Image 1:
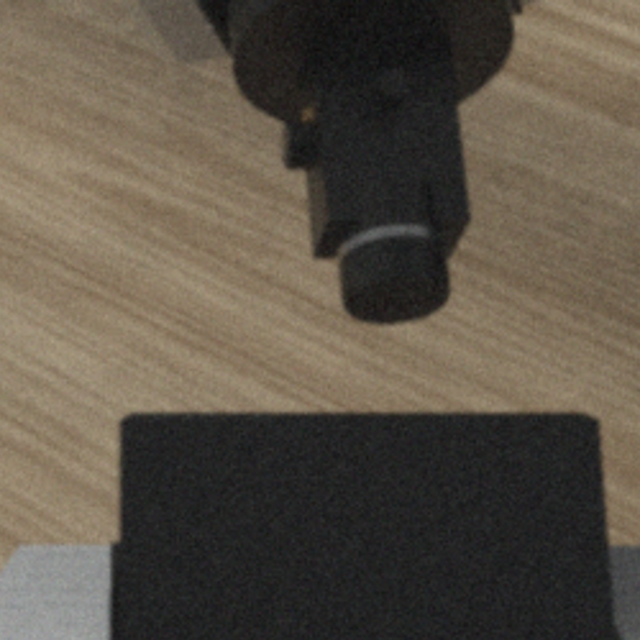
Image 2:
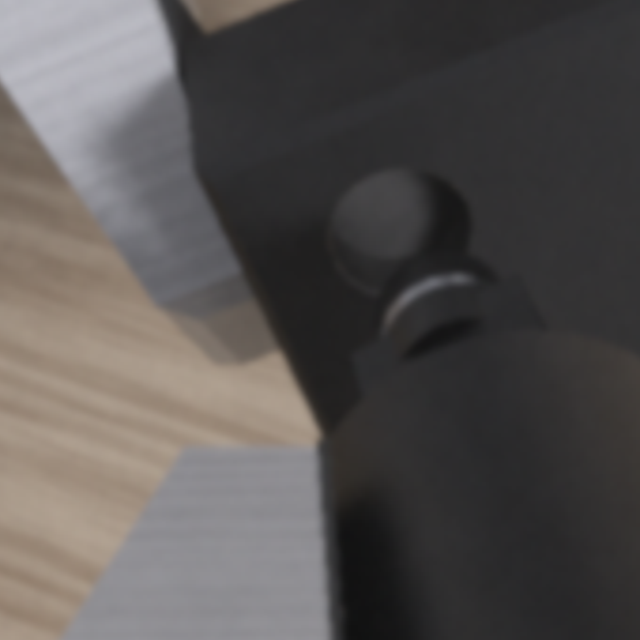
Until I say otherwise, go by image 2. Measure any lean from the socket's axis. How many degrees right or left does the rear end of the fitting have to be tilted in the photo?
3° left.
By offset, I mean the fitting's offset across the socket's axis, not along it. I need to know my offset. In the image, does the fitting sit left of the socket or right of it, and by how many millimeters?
Right of it, 1.2 mm
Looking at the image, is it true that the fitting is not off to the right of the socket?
No
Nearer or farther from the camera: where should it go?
farther
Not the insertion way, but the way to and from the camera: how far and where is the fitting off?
1.0 mm too close to the camera
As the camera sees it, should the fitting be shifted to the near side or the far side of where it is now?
the far side
